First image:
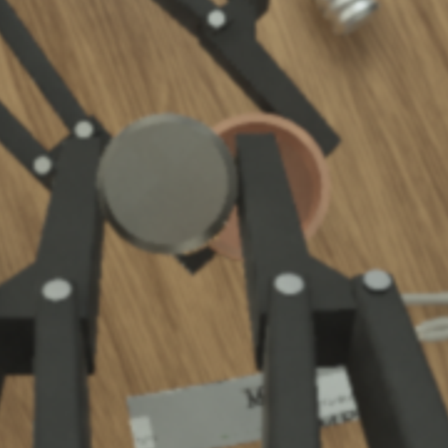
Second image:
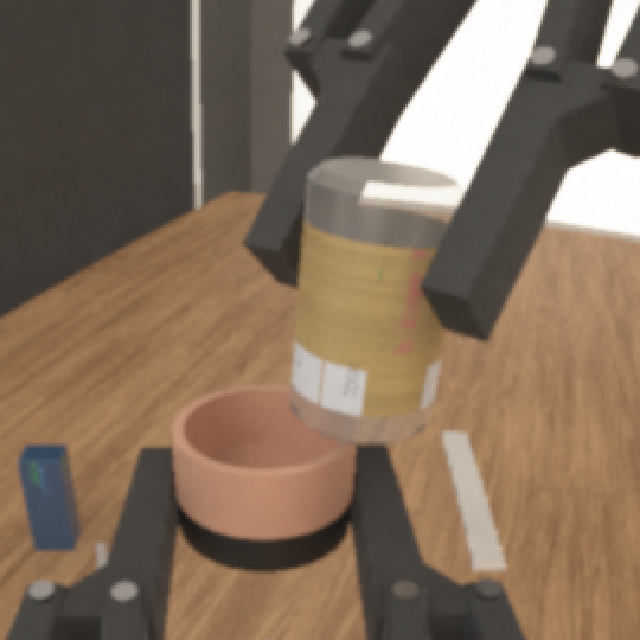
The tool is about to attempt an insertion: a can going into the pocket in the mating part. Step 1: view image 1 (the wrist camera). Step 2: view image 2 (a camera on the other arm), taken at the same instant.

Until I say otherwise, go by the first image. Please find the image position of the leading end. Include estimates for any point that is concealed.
[178, 198]

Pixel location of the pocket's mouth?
[257, 186]

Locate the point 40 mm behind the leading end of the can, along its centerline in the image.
[168, 185]

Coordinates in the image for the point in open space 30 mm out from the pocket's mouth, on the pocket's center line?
[271, 171]

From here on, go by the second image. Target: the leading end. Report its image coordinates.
[358, 414]

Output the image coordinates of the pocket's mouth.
[264, 425]

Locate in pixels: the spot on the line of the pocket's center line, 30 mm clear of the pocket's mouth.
[264, 290]

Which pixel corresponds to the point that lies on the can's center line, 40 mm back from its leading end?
[384, 214]

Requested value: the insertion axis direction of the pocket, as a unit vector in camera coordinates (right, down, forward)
[-0.01, 0.86, 0.52]

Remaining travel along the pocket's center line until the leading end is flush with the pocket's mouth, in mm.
8.5 mm

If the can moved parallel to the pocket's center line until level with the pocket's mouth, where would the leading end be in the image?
[356, 451]

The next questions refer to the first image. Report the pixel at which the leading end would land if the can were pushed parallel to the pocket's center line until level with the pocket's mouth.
[177, 201]

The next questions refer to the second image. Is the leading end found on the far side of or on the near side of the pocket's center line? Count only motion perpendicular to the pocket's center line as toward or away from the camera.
Near side

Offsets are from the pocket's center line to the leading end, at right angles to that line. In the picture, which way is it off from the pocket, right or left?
right

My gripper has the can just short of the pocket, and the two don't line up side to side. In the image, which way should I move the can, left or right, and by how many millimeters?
Left, 19.1 mm

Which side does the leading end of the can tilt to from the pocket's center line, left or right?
Left

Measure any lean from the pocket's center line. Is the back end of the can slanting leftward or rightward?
It slants rightward.

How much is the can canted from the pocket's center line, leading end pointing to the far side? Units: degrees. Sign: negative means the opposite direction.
0

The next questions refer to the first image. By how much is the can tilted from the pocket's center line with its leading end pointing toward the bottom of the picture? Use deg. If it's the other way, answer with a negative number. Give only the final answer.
-2

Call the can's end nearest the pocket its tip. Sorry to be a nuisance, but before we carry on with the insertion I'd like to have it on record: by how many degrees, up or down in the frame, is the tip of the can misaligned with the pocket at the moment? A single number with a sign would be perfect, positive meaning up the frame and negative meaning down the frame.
+2°

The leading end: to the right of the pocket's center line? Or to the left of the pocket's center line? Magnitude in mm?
Left, 20.9 mm
